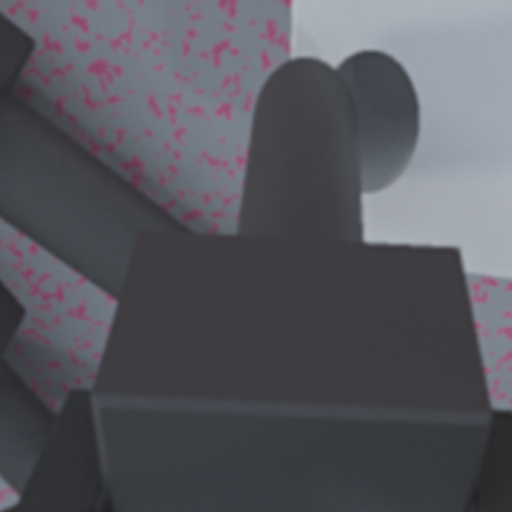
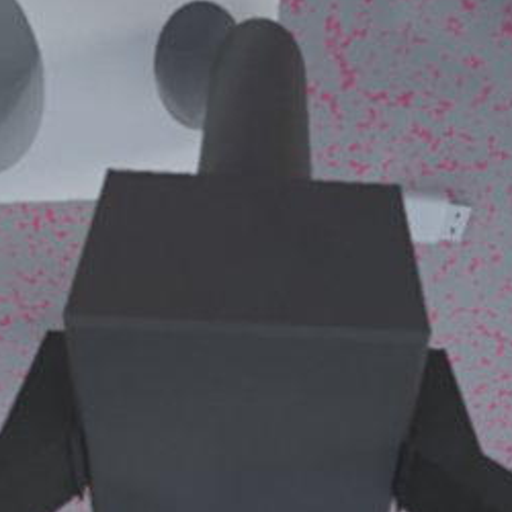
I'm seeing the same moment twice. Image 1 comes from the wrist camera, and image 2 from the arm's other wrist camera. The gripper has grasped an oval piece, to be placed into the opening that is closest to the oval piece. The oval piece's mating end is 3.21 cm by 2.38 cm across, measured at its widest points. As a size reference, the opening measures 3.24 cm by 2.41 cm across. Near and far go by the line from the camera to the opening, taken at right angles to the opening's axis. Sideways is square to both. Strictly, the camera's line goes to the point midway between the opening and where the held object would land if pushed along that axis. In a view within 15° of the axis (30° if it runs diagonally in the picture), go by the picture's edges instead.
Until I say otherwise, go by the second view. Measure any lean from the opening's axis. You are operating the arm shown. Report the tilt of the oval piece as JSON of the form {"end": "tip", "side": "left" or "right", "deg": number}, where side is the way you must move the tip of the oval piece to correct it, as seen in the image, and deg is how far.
{"end": "tip", "side": "left", "deg": 9}

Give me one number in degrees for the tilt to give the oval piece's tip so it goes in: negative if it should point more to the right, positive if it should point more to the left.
+9°

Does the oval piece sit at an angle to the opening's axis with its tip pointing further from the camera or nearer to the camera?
Further

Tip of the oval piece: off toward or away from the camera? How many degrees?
Away, 5°

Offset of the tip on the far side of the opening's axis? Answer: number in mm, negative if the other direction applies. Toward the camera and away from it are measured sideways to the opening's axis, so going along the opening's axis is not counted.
4.6

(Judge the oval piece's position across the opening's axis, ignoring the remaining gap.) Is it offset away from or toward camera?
Away

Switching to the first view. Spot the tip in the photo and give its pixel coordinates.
[304, 132]

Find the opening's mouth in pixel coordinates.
[367, 125]

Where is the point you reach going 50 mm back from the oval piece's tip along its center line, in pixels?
[300, 241]

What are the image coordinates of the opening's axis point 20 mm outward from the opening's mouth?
[354, 157]

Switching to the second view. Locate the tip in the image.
[258, 86]

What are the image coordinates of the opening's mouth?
[201, 68]

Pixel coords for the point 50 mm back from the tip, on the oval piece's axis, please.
[254, 183]

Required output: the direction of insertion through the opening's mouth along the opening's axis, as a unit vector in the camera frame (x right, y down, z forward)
[-0.17, -0.73, 0.66]

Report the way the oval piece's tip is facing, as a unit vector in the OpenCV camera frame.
[0.00, -0.71, 0.70]

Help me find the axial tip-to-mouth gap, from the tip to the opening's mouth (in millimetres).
10.2 mm

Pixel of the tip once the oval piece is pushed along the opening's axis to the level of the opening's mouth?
[251, 69]

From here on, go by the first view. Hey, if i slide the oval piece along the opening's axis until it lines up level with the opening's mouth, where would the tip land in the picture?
[313, 116]
